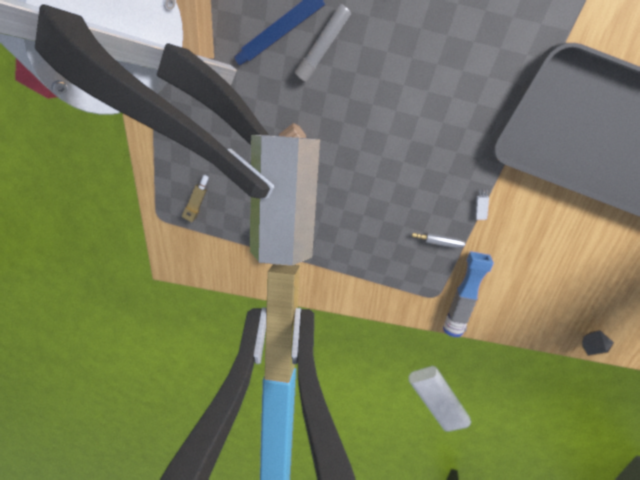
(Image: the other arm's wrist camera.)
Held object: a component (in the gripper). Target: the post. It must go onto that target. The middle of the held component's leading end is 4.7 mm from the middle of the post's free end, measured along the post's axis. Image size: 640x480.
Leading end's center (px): [280, 255]
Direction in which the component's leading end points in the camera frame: [-0.07, 0.96, 0.28]
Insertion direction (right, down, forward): [-0.07, 0.96, 0.28]
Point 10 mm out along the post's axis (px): [285, 240]
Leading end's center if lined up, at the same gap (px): [284, 255]
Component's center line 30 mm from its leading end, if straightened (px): [284, 165]
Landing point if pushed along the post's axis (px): [280, 268]
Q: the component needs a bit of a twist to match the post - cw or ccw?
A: cw
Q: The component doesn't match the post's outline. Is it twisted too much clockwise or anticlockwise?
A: anticlockwise
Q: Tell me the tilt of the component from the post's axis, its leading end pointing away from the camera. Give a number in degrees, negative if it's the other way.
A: 0
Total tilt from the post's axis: 0°
